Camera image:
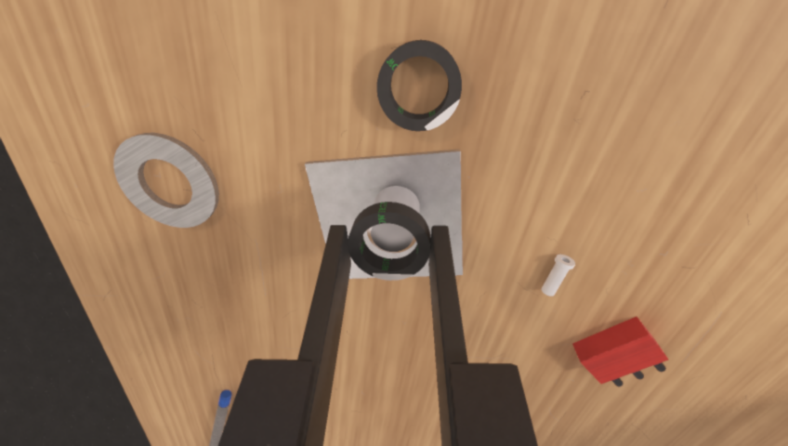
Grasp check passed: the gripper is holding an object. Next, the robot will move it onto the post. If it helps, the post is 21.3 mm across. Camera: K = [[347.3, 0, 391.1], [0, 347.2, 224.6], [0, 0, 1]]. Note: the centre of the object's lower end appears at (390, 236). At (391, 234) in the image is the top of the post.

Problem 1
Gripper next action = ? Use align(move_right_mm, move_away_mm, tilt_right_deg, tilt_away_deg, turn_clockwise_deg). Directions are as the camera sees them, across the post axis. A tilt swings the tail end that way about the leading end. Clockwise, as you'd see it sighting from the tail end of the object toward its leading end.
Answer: align(0.3, -0.1, 0, 0, 0)

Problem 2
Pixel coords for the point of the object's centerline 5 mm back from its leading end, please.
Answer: (389, 243)

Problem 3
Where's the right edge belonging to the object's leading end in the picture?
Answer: (429, 243)

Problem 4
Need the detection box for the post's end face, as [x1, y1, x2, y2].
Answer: [370, 216, 413, 251]

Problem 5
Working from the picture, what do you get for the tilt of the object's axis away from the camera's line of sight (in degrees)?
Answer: 34°

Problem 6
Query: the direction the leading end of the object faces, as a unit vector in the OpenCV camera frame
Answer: [0.09, -0.52, 0.85]

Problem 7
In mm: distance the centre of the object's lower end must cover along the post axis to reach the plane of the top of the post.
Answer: 1.2 mm

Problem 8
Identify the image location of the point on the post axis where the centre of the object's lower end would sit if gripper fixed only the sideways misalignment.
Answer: (391, 236)

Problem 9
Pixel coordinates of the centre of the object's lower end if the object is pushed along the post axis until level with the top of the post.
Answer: (391, 234)

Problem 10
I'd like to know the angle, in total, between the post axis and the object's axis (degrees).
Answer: 0°
